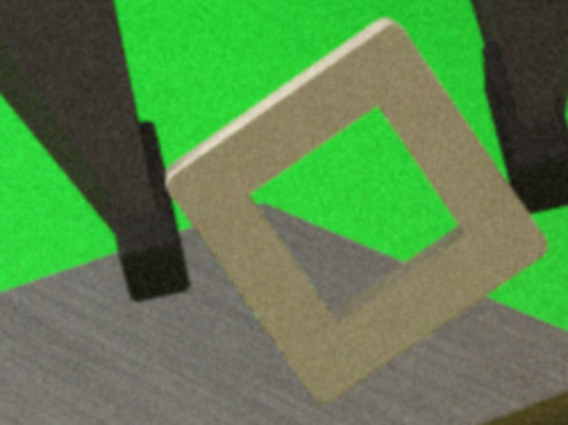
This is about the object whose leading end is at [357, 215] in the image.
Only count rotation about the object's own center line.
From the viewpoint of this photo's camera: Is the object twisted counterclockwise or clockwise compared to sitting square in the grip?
counterclockwise
